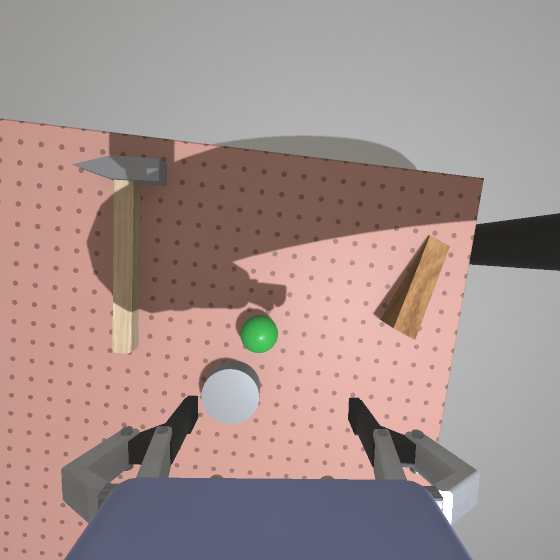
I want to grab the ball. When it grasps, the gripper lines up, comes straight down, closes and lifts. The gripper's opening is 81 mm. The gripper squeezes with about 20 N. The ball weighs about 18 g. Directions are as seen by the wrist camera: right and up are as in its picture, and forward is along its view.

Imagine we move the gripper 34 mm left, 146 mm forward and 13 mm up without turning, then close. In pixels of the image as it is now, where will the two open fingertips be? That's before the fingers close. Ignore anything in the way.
(203, 334) and (283, 335)

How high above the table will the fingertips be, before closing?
18 mm

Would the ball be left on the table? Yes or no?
No
